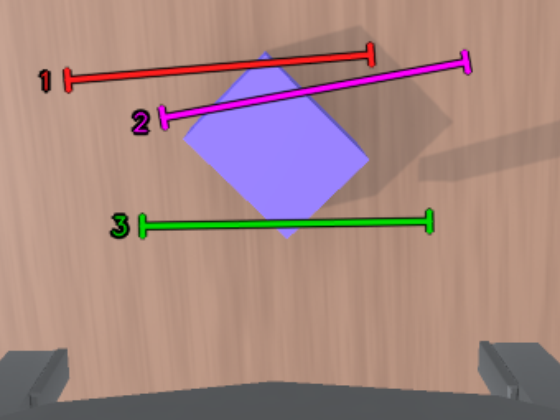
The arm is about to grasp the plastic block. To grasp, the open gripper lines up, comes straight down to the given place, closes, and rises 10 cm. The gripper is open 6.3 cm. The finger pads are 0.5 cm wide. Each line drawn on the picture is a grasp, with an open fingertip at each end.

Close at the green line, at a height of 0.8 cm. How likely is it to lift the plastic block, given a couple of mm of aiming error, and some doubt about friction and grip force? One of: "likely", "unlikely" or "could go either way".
unlikely
